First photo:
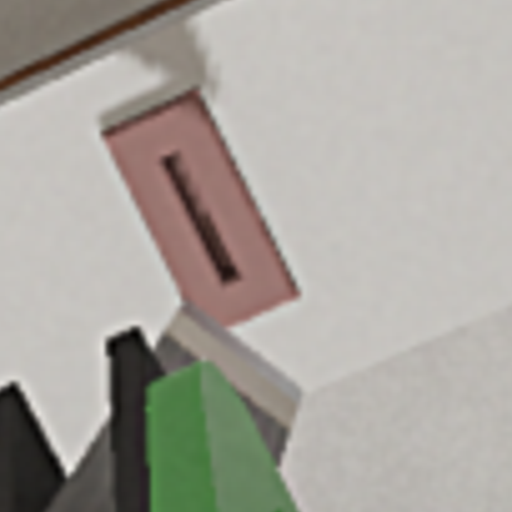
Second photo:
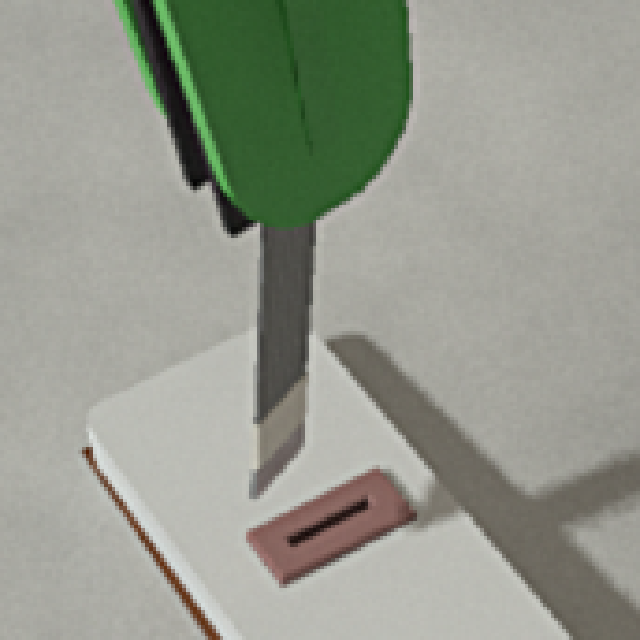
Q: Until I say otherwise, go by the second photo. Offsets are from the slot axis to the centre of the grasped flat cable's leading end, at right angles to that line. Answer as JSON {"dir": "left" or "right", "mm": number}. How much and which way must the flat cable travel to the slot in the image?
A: {"dir": "right", "mm": 5.6}

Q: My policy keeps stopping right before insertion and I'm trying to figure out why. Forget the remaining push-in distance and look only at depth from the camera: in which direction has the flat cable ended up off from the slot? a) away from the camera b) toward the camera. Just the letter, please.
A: b

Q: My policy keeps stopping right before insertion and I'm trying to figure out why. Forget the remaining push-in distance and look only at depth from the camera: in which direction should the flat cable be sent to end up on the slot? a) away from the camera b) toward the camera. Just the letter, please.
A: a

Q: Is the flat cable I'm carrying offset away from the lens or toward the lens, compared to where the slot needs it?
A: It's offset toward the lens.

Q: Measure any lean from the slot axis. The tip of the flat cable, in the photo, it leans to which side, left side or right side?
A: left

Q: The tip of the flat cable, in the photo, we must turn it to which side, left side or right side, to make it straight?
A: right

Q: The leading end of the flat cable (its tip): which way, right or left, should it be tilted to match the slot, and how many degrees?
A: Right, 7°

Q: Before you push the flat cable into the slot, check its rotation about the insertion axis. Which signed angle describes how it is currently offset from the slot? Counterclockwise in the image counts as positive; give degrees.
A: +30°

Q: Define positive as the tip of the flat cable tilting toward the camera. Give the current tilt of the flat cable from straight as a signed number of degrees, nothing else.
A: 7

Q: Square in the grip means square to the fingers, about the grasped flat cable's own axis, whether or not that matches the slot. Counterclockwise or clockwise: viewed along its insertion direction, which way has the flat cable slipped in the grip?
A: It has slipped counterclockwise in the grip.

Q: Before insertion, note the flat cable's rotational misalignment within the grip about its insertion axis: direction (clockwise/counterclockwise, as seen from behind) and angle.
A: Counterclockwise, 29°

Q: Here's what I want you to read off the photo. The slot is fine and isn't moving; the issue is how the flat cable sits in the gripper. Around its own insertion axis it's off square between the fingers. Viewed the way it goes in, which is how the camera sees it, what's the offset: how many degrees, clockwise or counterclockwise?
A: 29 degrees counterclockwise
